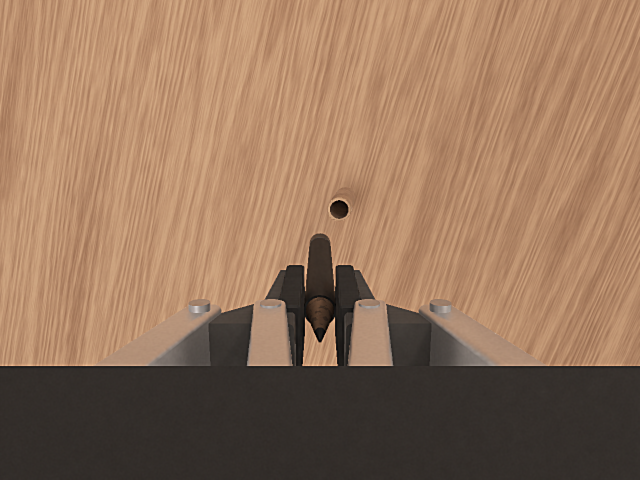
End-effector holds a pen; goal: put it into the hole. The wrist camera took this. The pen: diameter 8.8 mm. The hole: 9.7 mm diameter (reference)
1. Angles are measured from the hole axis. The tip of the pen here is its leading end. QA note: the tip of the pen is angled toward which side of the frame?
Left

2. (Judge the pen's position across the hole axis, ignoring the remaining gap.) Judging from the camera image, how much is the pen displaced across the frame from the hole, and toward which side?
4.2 mm toward the left

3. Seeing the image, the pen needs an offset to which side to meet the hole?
The right

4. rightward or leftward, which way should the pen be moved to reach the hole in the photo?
rightward

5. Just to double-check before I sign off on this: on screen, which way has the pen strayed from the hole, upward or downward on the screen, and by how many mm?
Downward, 6.7 mm
